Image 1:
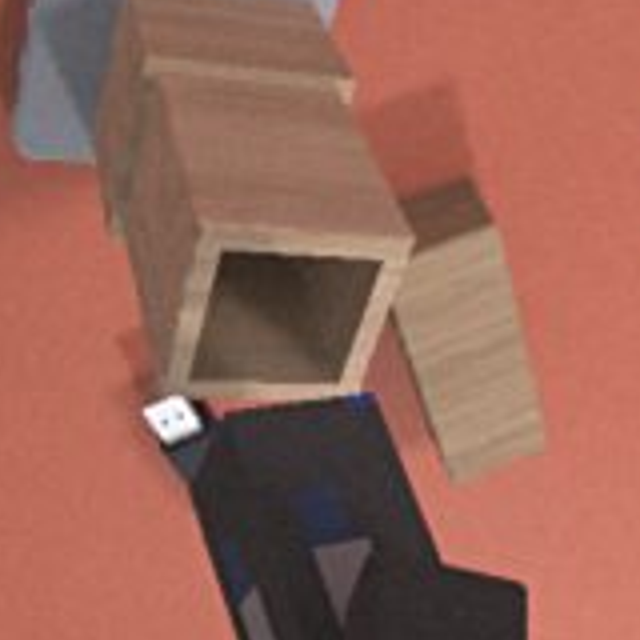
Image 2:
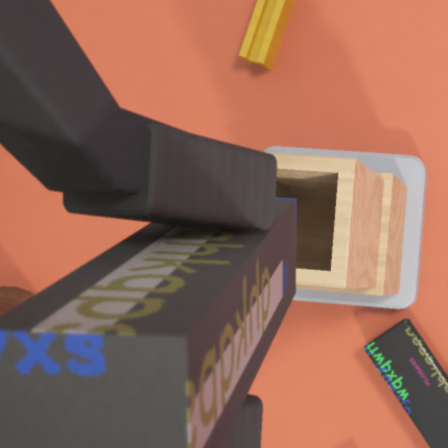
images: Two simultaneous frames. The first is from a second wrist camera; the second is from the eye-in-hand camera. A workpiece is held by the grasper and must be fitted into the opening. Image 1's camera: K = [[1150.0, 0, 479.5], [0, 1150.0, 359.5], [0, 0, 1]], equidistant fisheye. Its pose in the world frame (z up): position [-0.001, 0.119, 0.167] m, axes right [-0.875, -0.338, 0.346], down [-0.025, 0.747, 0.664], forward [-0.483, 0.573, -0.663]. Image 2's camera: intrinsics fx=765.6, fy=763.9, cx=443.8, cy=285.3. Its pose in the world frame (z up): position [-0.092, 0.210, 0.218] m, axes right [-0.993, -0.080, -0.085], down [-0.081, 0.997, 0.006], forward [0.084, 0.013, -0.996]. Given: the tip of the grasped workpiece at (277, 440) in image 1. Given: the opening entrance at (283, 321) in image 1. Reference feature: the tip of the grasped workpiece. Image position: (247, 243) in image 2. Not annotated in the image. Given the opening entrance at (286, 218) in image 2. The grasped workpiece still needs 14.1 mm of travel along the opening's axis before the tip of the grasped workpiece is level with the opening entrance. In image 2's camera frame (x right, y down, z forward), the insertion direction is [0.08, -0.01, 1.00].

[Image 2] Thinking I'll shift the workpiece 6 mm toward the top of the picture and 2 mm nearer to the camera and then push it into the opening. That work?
No. Tilt the workpiece's back end 14° toward the top of the picture and 11° further from the camera, pivoting on its leading end. Then make that move, and push it straight in.

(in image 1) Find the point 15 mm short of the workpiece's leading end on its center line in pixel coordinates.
(320, 559)

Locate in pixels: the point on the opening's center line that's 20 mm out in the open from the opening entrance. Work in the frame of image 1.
(326, 440)

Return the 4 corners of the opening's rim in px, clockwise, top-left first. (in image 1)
(221, 249), (384, 259), (339, 384), (187, 381)

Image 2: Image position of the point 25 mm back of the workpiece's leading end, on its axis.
(215, 280)

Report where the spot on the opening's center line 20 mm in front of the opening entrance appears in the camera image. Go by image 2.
(253, 209)

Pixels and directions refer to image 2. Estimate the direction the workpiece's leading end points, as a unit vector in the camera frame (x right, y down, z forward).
[-0.05, -0.28, 0.96]

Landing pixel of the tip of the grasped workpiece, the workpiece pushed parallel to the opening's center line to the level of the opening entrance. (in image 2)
(271, 247)

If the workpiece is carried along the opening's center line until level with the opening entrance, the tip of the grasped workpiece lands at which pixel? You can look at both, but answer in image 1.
(251, 358)

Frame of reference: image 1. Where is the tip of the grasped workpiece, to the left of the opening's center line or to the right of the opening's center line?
Left
